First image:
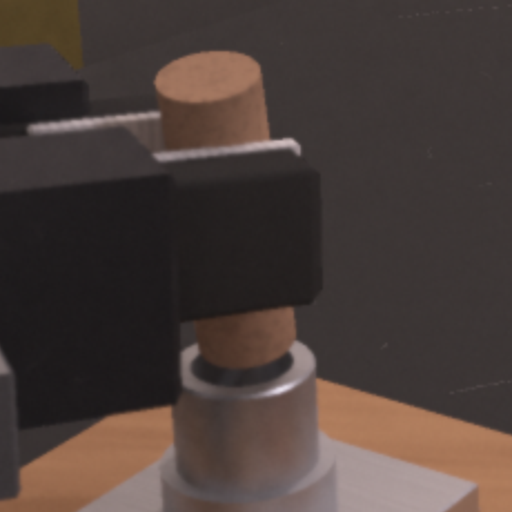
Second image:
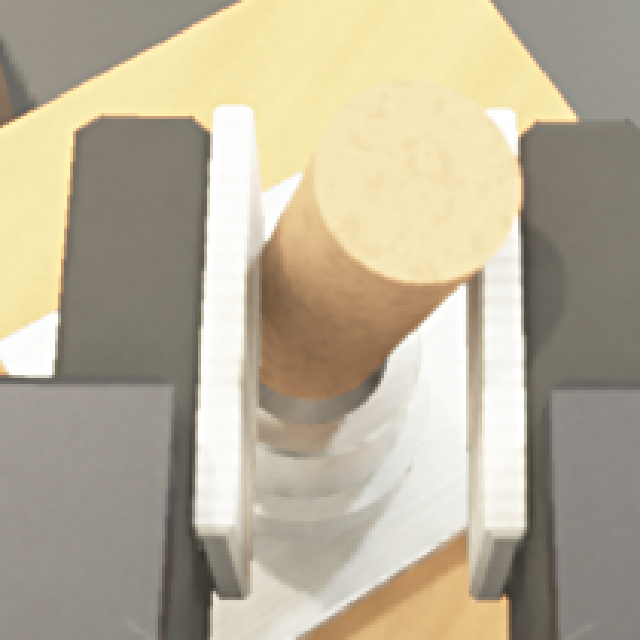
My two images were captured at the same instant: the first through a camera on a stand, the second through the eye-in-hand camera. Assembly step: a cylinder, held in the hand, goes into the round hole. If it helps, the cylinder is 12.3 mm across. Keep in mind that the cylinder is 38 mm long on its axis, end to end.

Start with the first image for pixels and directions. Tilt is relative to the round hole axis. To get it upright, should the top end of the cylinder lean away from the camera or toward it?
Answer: away
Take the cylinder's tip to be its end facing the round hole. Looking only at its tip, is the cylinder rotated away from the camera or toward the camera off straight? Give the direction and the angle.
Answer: Away from the camera, 9°
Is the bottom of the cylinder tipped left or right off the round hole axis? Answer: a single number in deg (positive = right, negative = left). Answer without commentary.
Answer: 4
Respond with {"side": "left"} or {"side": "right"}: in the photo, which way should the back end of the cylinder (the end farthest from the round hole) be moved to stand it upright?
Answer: {"side": "right"}
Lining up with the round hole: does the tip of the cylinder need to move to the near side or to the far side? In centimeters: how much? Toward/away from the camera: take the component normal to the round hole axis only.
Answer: Near side, 0.02 cm
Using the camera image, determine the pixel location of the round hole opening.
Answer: (242, 363)
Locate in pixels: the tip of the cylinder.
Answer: (247, 339)
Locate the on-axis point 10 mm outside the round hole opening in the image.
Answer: (237, 291)
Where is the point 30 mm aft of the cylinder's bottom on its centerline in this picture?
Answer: (216, 134)
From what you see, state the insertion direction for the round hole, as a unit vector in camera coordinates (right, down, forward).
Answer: [-0.01, 0.94, 0.35]
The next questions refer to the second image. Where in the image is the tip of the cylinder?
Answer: (310, 323)
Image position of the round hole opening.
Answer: (308, 346)
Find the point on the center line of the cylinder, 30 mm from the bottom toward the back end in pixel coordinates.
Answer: (390, 218)
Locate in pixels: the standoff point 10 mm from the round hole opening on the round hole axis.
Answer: (313, 304)
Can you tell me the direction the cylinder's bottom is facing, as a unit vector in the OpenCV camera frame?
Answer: [-0.21, 0.26, 0.94]
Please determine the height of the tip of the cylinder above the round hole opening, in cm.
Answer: 0.32 cm
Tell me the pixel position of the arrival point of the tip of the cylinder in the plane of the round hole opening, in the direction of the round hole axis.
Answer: (309, 336)
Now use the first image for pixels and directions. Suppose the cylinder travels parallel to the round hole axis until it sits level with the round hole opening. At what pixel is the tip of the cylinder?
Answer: (248, 362)
